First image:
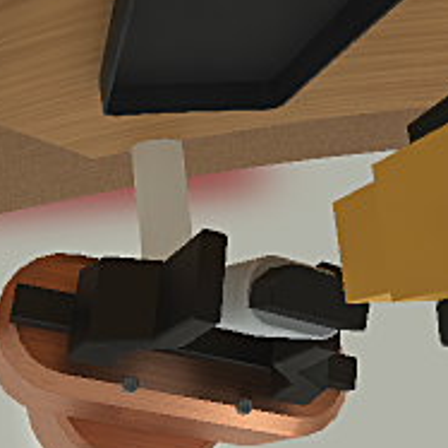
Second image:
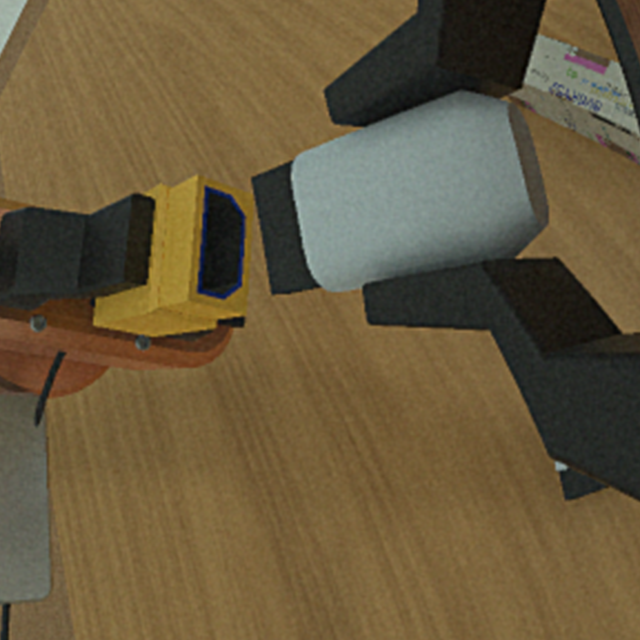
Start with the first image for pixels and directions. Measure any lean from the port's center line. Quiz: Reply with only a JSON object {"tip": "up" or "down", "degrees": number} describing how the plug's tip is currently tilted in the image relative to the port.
{"tip": "down", "degrees": 5}
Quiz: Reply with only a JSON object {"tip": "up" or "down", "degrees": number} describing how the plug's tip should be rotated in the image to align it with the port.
{"tip": "up", "degrees": 5}
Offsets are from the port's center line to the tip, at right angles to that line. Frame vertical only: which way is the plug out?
Toward the bottom
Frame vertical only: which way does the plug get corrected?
Toward the top
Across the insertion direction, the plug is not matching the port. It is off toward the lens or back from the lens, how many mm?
Toward the lens, 4 mm.
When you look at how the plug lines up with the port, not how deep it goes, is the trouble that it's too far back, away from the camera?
No
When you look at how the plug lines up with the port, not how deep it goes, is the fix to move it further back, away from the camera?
Yes
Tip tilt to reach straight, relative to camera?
4° away from the camera.
